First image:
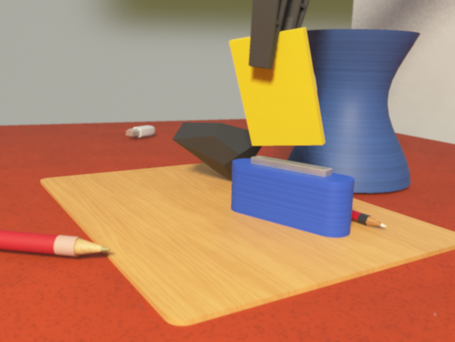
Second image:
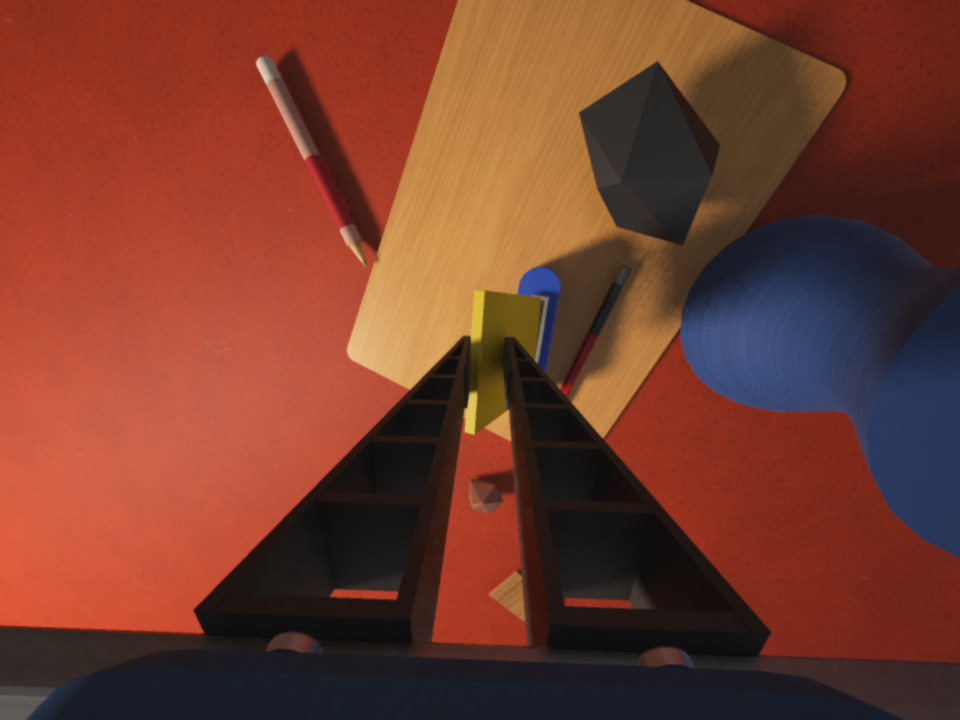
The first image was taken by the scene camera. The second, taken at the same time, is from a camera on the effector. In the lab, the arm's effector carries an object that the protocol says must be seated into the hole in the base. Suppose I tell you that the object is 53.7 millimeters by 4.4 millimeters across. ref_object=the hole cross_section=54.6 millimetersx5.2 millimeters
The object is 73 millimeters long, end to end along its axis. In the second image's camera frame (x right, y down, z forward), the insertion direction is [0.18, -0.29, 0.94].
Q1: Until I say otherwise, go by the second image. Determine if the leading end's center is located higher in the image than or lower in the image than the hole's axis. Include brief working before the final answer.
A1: Leading end at x=532, y=345, hole at x=532, y=345
Gap along the axis ≈ 11.8 mm
Pushed straight in, it lands at x=533, y=341
Its miss has a component of 4.6 px up in the image
Scale that way ≈ 1.64 px/mm
Offset = 4.6 / 1.64 = 2.8 mm
=> Higher
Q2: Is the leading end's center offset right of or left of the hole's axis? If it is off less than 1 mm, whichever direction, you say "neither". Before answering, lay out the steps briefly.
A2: Leading end at x=532, y=345, hole at x=532, y=345
Gap along the axis ≈ 11.8 mm
Pushed straight in, it lands at x=533, y=341
Its miss has a component of 0.7 px right
Scale that way ≈ 1.7 px/mm
Offset = 0.7 / 1.7 = 0.4 mm
=> neither
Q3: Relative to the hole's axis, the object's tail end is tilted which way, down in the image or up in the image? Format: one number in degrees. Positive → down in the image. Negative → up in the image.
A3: -8
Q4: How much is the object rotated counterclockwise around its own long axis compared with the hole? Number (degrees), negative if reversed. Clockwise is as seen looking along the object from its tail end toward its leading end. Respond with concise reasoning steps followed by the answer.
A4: Across its leading end, its midline runs from x=527, y=392 to x=537, y=297
Matched to the hole, that would run from x=524, y=391 to x=541, y=297
So it's rolled about 4° counterclockwise
=> +4
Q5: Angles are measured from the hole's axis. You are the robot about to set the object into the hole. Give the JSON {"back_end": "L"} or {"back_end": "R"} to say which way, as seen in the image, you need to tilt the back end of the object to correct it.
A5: {"back_end": "R"}
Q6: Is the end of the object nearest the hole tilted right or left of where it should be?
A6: right
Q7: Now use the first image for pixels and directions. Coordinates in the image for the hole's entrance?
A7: x=289, y=162
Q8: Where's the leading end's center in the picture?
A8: x=287, y=144
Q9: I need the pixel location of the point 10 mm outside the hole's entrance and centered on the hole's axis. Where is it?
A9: x=290, y=147
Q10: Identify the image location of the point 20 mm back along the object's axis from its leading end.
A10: x=281, y=115
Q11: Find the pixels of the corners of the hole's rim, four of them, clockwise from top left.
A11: x=254, y=157, x=259, y=156, x=328, y=168, x=324, y=169
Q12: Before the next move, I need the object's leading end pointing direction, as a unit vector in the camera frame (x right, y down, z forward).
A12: [0.23, 0.91, 0.34]
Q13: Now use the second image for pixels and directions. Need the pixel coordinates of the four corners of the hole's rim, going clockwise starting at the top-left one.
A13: x=535, y=299, x=544, y=300, x=530, y=388, x=521, y=387
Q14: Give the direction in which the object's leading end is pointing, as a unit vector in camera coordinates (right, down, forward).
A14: [0.42, -0.13, 0.90]
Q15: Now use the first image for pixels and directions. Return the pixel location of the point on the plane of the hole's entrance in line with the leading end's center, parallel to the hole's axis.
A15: x=286, y=161
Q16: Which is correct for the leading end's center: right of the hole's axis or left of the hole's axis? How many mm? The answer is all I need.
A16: 2.4 mm left
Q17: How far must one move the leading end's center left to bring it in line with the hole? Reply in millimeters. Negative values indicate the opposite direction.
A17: -2.4
